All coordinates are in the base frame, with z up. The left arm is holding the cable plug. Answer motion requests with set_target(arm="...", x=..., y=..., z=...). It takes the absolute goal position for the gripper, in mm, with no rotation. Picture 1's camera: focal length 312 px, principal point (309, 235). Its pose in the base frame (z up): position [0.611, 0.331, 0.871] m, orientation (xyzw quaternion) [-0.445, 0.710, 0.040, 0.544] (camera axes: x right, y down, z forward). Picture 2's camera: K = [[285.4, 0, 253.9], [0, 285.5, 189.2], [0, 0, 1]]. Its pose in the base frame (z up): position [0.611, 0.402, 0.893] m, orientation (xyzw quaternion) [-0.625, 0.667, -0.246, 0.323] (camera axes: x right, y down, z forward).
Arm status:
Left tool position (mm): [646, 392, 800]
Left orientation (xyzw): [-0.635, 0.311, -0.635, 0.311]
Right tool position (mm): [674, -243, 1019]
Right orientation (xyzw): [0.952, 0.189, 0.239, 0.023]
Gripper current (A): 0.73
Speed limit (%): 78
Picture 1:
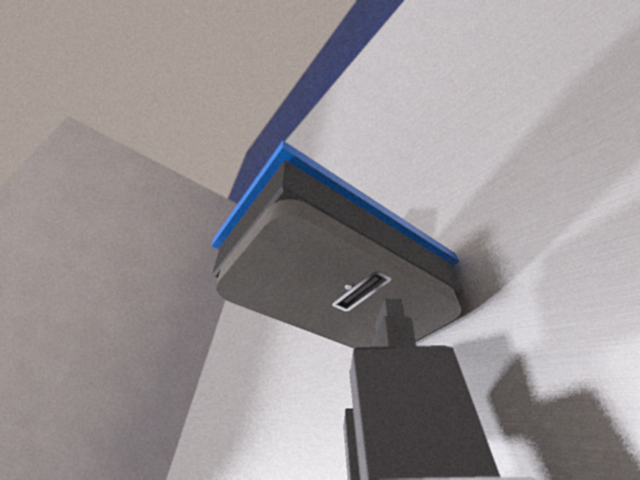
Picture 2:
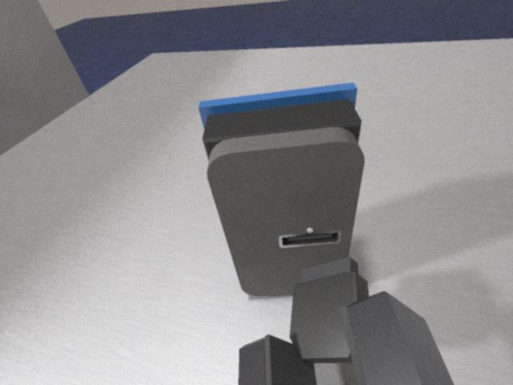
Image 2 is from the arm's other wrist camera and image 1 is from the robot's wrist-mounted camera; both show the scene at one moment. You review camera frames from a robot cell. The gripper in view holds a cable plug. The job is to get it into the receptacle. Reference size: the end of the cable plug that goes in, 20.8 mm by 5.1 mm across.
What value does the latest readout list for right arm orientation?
[0.952, 0.189, 0.239, 0.023]
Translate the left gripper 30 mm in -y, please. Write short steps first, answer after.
Now at [646, 392, 800]
Move by [0, -30, 0]
x: 646 + 0 = 646
y: 392 - 30 = 362
z: 800 + 0 = 800
Final answer: set_target(arm="left", x=646, y=362, z=800)
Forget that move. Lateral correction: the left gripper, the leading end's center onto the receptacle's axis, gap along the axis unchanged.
set_target(arm="left", x=646, y=397, z=805)
